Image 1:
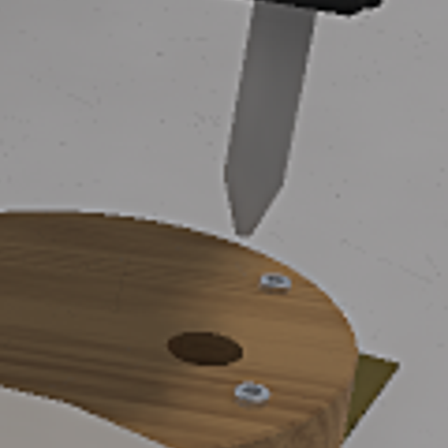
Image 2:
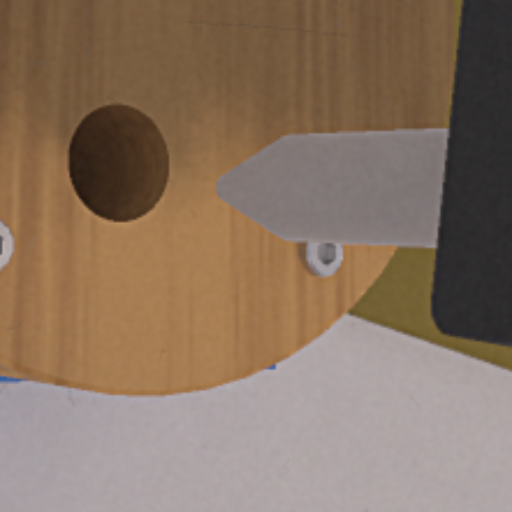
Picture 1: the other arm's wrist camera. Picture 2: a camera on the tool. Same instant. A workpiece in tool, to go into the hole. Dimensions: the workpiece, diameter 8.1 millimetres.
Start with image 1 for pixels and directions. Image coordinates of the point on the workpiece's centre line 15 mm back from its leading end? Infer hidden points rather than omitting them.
[264, 119]
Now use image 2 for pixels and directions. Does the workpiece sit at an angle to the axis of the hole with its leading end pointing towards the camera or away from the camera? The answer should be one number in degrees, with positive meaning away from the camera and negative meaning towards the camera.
-11
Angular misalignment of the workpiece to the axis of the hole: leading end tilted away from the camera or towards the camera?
towards
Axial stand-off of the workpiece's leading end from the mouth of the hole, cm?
1.74 cm
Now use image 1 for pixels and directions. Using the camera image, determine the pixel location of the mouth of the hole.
[205, 348]
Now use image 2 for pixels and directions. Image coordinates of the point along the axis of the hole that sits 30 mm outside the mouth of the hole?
[329, 133]
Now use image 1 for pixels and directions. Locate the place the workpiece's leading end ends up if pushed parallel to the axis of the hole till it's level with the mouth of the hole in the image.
[227, 353]
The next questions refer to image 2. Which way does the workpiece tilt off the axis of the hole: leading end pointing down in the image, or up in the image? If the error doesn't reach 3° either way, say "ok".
up
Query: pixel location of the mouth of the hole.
[120, 163]
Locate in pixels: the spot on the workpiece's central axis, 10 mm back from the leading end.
[321, 188]
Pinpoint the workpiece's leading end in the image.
[224, 187]
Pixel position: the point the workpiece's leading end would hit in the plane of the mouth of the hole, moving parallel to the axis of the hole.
[116, 198]
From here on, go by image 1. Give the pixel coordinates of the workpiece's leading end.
[243, 235]
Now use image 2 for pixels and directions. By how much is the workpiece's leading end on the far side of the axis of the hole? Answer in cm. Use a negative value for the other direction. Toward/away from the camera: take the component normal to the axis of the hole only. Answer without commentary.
-0.08
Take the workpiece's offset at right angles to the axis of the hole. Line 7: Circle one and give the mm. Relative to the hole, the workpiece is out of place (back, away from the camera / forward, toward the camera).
Forward, toward the camera, 0.8 mm
